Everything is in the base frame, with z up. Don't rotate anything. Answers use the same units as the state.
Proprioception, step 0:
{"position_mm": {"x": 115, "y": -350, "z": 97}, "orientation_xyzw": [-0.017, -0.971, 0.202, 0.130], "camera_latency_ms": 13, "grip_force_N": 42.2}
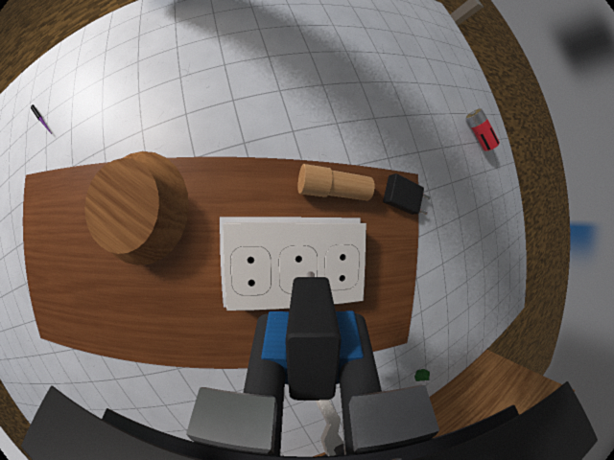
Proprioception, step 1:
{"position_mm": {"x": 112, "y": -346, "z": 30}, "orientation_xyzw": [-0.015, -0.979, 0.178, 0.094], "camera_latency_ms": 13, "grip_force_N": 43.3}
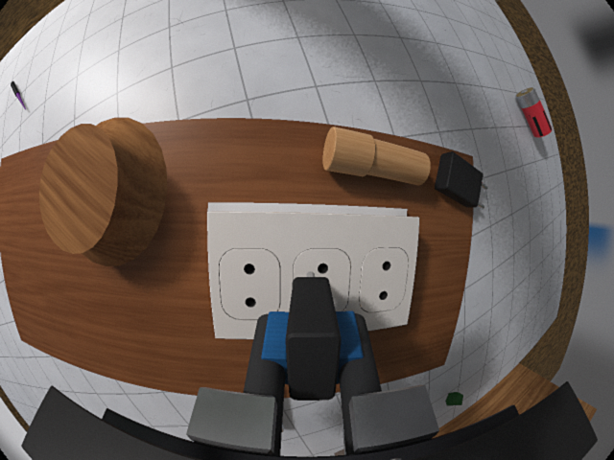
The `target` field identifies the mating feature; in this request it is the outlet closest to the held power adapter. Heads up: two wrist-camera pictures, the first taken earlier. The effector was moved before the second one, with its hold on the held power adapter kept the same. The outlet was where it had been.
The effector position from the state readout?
{"x": 112, "y": -346, "z": 30}
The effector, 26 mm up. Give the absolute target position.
{"x": 112, "y": -346, "z": 56}
